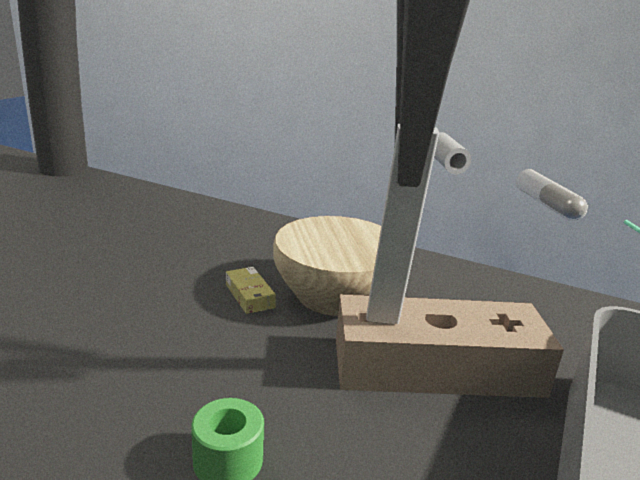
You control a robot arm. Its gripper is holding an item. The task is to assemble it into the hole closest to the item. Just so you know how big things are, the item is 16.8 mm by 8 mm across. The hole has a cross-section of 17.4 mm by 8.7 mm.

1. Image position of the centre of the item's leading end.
[382, 317]
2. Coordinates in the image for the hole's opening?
[374, 316]
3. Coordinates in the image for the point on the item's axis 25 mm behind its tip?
[390, 278]
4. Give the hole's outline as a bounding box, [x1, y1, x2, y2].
[357, 311, 392, 322]
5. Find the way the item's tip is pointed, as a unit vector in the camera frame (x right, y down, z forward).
[-0.09, 0.85, 0.52]
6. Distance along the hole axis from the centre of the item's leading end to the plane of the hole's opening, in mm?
1.9 mm
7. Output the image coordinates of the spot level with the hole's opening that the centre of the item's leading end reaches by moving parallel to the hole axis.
[382, 320]
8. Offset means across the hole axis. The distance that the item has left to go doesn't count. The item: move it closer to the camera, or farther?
Farther
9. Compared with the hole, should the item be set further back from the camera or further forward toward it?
Further back
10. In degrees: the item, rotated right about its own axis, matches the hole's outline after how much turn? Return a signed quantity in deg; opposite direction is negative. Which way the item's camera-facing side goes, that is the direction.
+4
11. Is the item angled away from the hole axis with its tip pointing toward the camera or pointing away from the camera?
Away
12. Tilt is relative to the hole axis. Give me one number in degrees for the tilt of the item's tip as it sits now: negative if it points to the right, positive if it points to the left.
+2°
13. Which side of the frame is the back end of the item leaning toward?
Right
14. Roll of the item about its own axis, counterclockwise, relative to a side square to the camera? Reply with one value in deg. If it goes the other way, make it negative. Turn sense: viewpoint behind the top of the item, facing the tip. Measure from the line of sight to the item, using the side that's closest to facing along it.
+10
